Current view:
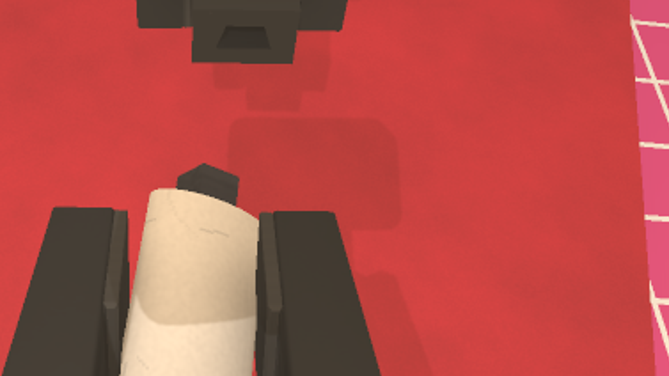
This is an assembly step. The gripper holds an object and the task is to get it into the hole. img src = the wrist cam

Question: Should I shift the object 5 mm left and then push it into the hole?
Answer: Not yet. That move goes the wrong way. Tilt the object's back end 7 deg right, pivoting on its tip. Turn it 26 deg counterclockwise, as seen from its back end. Move the object 5 mm right. Then guide it straight in.
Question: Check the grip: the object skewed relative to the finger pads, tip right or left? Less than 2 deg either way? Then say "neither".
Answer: Right
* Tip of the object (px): (212, 177)
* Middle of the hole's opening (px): (244, 37)
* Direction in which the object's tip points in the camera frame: [0.13, -0.73, 0.67]
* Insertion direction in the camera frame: [0.01, -0.75, 0.67]
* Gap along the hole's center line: 25 mm
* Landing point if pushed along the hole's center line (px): (212, 37)
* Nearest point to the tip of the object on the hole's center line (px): (248, 177)
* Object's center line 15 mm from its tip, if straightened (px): (213, 279)
